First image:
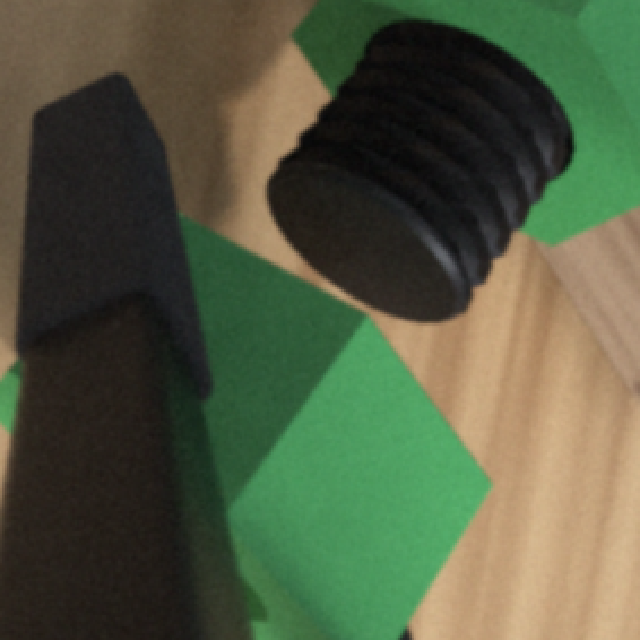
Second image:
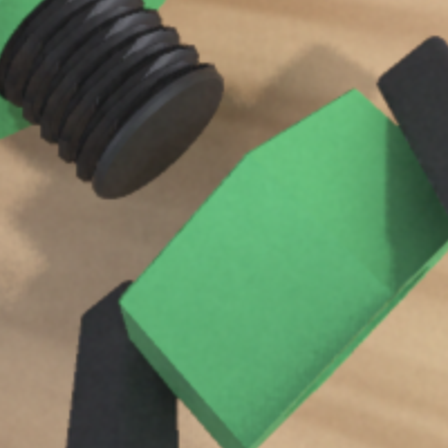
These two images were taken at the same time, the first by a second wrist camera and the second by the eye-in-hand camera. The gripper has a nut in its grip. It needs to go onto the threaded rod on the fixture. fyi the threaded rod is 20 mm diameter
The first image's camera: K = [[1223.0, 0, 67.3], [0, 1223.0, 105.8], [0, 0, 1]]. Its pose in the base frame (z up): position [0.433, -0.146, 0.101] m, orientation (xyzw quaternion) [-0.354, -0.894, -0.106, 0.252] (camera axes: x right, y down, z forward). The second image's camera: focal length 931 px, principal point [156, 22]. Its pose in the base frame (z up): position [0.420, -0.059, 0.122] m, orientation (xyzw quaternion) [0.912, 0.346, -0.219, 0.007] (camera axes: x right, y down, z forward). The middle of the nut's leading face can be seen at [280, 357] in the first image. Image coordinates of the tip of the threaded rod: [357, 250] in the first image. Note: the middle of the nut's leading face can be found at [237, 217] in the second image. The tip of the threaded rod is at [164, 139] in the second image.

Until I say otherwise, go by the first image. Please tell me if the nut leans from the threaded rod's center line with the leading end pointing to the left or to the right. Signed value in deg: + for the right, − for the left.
0
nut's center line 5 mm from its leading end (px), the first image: [244, 405]
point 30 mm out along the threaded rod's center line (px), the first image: [145, 542]
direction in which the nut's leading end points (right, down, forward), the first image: [0.62, -0.69, 0.37]
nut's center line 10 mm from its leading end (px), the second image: [306, 287]
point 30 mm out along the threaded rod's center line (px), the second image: [368, 348]
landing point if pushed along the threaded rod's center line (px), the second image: [163, 140]
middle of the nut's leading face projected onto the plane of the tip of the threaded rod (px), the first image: [358, 249]
